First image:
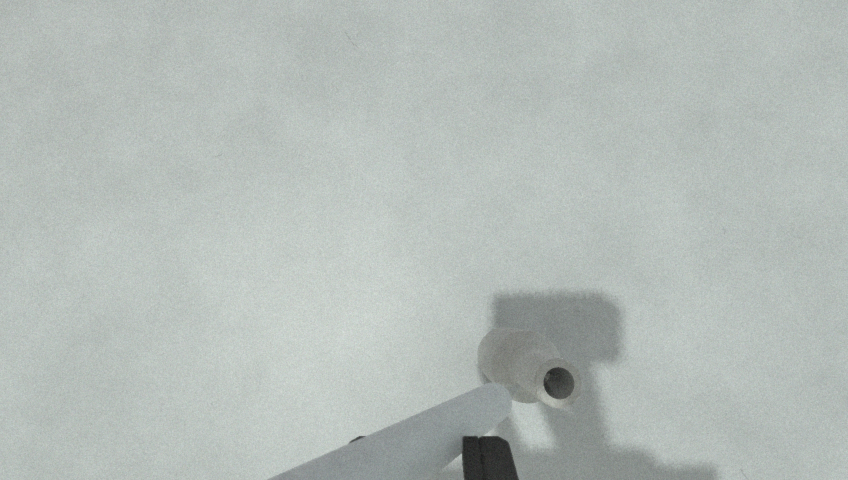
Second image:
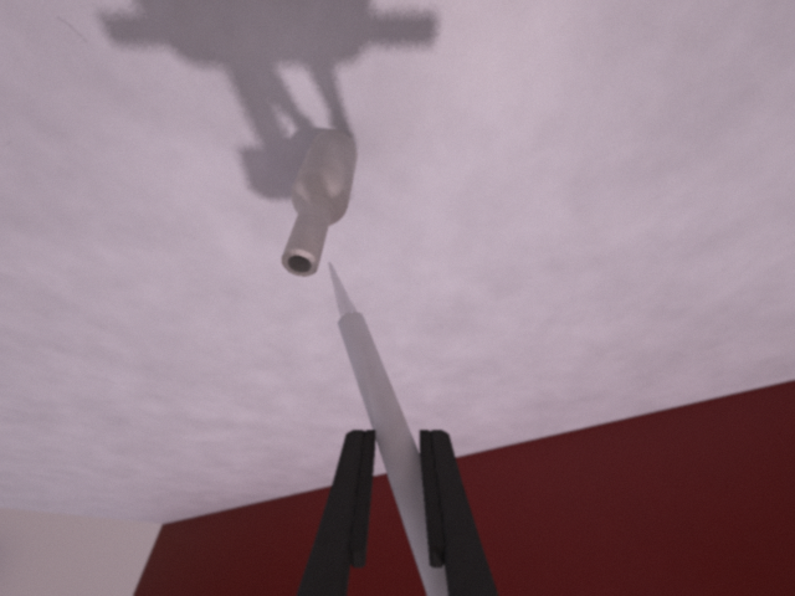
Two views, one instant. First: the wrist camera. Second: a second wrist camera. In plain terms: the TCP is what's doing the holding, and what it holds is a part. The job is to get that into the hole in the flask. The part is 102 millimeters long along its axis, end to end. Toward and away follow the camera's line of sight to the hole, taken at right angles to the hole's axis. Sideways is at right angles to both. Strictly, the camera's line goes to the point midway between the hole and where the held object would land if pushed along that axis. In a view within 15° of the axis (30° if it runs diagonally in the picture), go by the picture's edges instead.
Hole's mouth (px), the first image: (558, 383)
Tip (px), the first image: (518, 386)
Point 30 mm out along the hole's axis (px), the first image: (598, 403)
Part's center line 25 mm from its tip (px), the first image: (495, 400)
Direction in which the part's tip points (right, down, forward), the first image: [0.37, 0.17, 0.91]
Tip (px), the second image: (329, 263)
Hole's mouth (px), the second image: (299, 264)
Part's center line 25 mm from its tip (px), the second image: (349, 316)
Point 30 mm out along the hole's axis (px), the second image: (277, 334)
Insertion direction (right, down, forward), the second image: [0.00, -0.74, 0.67]
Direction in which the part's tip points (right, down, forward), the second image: [-0.37, -0.70, 0.62]
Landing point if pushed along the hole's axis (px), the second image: (329, 262)
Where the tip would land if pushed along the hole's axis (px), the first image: (518, 386)
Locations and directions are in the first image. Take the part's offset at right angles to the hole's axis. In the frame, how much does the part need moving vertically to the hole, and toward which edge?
0.8 mm, toward the top edge
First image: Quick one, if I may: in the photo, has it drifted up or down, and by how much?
Down, 0.8 mm
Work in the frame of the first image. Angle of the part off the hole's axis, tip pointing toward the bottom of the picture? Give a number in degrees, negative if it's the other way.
+1
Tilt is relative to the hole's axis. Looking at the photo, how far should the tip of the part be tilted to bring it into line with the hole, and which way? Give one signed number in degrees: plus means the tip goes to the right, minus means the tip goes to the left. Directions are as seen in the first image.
-21°
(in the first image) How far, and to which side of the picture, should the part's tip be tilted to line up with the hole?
21° to the left
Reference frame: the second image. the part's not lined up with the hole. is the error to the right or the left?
to the right
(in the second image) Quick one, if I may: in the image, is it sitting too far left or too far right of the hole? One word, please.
right
